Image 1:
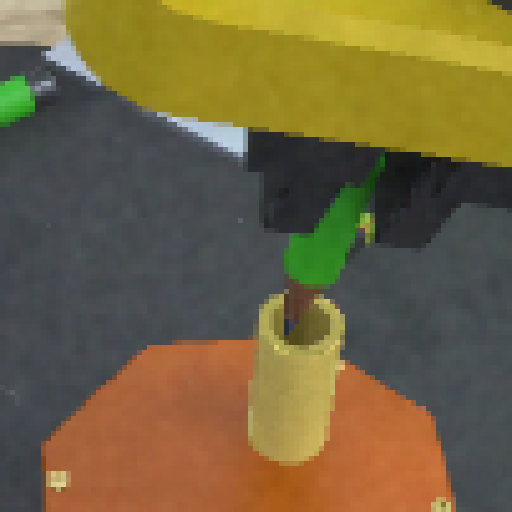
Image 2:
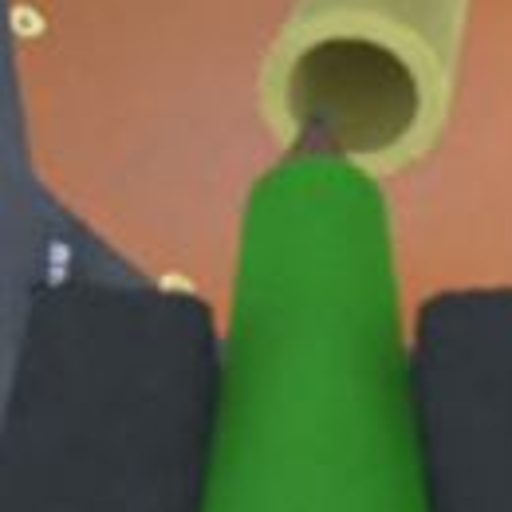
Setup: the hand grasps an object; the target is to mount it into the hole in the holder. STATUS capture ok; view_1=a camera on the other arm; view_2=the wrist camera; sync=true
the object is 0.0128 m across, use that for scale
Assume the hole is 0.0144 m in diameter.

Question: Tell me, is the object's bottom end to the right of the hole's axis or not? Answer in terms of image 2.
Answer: no

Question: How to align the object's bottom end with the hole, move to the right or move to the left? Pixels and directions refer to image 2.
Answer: right

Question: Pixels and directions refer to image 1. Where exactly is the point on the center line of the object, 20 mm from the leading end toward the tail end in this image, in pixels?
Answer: (308, 272)

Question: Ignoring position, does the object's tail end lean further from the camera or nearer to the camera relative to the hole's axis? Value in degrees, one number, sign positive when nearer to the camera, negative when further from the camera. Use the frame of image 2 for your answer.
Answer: 6.3

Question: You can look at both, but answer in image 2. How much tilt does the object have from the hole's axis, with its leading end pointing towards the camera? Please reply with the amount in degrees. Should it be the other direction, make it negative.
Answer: -6.3

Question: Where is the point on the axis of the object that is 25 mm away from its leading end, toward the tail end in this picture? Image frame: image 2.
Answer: (315, 232)

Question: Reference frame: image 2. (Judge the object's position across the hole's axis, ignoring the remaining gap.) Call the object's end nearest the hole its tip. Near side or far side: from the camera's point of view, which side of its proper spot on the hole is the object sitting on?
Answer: Far side

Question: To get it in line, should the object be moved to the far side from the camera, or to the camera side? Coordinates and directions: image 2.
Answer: To the camera side, 4 mm.

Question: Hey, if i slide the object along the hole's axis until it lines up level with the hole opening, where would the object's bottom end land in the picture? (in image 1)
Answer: (285, 332)

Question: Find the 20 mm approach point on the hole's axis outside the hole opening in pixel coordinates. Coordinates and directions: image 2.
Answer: (315, 188)

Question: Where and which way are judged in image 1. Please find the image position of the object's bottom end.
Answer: (285, 331)

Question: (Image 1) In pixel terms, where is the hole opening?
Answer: (300, 322)

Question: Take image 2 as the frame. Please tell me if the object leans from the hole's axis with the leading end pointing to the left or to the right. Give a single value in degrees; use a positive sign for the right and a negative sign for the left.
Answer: -9.5

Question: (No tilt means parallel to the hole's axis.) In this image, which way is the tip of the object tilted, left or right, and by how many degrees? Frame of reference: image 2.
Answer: Left, 9.5 degrees

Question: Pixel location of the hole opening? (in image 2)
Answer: (351, 96)

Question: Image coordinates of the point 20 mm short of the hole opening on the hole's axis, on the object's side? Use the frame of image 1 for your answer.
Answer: (308, 265)

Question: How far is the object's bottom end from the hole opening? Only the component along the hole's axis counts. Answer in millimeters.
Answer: 0 mm

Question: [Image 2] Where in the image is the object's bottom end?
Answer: (315, 119)

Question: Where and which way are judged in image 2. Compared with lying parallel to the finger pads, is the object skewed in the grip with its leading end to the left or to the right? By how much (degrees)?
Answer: 0.0°

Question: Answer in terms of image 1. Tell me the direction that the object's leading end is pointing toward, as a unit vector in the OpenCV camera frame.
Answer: [-0.29, 0.65, 0.71]

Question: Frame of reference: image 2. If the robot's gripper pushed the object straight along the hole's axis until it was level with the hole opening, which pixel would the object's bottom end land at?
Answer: (315, 117)

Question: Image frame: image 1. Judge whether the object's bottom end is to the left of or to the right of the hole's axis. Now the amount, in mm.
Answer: left, 3 mm

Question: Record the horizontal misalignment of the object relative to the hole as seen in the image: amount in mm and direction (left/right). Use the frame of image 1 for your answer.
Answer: 3 mm left
